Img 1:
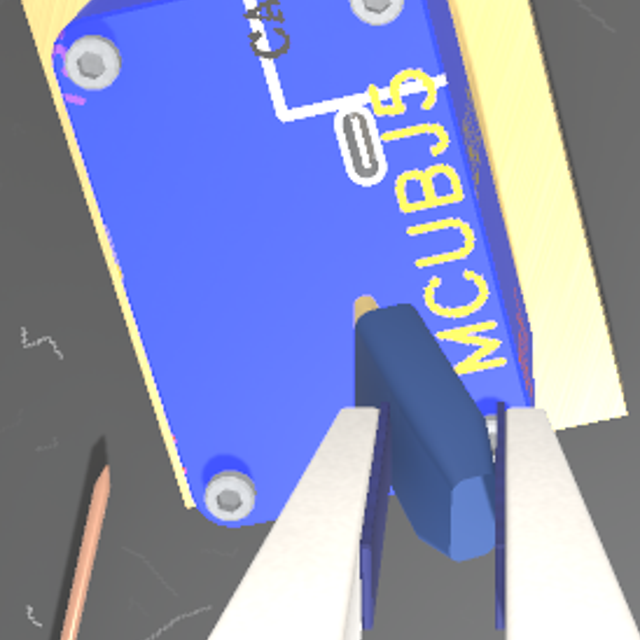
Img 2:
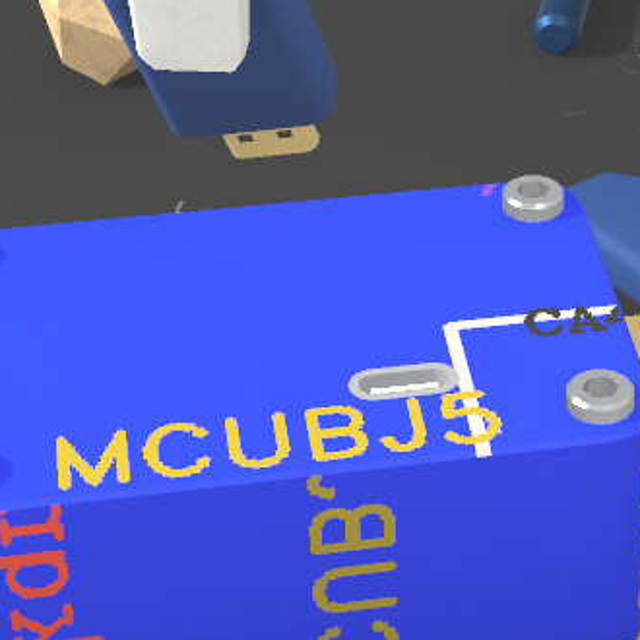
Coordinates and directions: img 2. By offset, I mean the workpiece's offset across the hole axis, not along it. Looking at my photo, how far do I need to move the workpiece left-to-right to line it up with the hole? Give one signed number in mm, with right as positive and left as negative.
+11 mm
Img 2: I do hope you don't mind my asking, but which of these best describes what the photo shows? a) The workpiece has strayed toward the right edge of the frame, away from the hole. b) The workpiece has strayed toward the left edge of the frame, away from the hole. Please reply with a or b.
b
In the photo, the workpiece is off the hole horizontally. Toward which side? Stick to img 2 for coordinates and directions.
The left side
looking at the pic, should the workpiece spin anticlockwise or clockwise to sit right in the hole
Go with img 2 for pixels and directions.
anticlockwise
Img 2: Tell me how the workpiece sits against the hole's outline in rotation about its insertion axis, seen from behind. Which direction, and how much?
Clockwise, 13.3 degrees
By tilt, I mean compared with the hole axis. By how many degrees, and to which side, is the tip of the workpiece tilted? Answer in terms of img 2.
13.3° to the right
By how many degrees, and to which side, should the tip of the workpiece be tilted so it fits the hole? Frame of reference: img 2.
13.3° to the left
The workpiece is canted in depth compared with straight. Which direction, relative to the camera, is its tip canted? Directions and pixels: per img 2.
Away from the camera
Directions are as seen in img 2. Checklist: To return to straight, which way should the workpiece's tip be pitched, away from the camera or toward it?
The tip should be pitched 22.0° toward the camera.
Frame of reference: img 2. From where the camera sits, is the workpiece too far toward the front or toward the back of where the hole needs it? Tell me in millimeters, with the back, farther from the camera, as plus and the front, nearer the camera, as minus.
-1 mm
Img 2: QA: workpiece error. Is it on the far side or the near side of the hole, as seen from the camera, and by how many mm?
Near side, 1 mm
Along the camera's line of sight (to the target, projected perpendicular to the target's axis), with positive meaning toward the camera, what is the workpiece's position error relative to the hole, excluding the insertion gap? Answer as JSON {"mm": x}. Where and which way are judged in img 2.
{"mm": 1}
